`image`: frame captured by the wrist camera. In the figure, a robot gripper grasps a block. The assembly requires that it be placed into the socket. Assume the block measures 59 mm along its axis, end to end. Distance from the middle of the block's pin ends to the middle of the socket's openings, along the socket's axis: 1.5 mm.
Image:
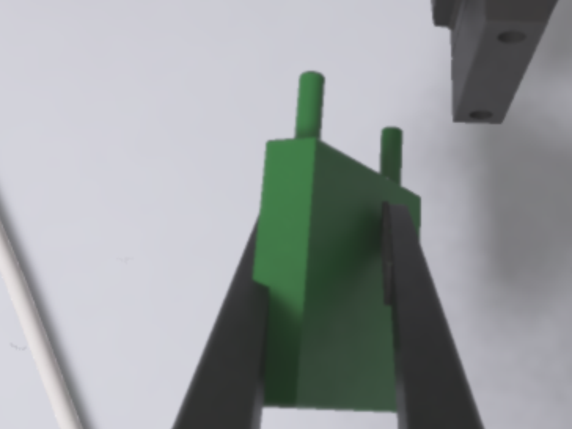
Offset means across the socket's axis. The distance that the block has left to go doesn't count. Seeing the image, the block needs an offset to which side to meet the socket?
The right

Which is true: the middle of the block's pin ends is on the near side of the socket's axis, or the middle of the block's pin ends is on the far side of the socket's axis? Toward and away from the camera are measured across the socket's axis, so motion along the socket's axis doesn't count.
far side

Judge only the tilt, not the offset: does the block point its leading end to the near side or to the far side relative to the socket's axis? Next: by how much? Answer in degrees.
near side, 4°

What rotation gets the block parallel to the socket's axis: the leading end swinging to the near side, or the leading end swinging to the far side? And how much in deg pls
far side, 4°

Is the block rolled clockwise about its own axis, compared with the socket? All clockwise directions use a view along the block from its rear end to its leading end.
no

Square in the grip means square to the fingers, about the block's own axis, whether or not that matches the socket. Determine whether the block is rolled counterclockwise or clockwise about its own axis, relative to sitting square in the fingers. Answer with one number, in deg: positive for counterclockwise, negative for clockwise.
26

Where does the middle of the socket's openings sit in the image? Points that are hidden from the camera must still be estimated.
(494, 79)

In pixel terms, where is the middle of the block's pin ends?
(355, 103)

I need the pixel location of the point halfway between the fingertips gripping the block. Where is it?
(334, 219)

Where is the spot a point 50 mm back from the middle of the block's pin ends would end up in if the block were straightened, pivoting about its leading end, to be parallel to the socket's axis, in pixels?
(347, 354)

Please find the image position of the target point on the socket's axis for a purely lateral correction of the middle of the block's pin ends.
(495, 86)

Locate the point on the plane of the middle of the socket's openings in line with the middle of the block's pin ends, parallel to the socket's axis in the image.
(355, 96)
